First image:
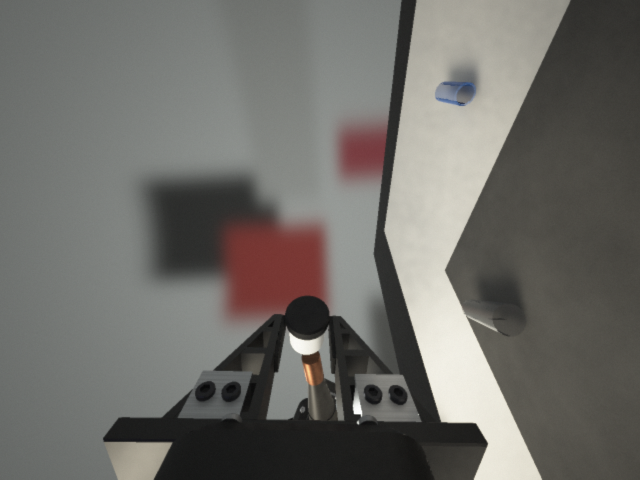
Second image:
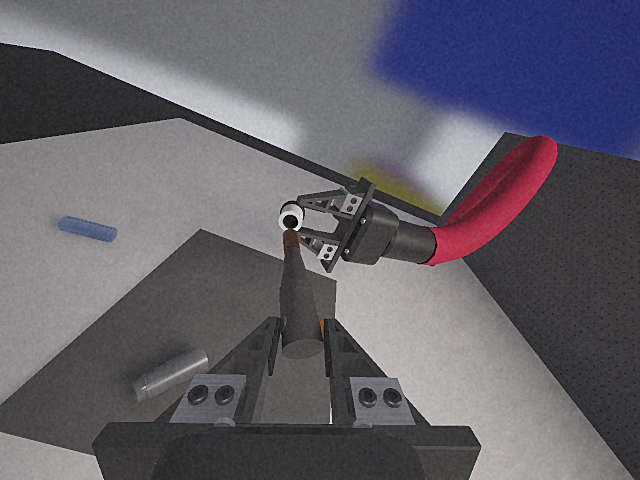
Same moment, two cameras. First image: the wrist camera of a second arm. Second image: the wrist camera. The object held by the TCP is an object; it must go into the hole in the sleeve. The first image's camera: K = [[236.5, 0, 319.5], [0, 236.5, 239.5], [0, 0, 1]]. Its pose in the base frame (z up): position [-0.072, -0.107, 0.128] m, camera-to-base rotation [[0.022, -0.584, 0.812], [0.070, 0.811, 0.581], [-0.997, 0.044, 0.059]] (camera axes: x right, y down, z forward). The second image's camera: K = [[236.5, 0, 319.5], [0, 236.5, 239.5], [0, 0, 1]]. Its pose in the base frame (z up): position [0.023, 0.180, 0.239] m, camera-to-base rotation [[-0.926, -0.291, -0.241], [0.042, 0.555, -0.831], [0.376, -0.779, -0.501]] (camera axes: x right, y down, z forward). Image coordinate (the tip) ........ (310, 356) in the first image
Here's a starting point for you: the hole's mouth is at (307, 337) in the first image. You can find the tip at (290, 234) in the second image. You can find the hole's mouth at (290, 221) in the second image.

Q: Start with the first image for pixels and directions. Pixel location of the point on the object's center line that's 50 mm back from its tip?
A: (321, 405)

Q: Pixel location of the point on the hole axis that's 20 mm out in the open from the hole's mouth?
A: (306, 353)

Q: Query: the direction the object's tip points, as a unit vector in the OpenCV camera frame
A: [-0.13, -0.89, -0.44]

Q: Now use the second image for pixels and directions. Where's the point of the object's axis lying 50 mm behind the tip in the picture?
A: (296, 287)

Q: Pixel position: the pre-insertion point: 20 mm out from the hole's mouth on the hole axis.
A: (287, 232)

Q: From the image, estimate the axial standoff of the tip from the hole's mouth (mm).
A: 17 mm

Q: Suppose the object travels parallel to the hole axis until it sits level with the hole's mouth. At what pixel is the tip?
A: (292, 225)

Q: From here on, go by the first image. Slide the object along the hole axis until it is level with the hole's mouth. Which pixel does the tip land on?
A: (311, 341)

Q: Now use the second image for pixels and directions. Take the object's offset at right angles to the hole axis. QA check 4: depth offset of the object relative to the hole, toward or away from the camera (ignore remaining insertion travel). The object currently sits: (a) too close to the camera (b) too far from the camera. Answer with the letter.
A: b

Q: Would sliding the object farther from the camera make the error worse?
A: Yes

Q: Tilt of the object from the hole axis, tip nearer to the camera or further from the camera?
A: nearer

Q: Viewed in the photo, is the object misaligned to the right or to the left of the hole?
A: Right

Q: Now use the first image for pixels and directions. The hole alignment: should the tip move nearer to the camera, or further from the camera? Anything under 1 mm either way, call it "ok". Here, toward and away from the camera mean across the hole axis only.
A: further

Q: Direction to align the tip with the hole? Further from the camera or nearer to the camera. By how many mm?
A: further, 3 mm
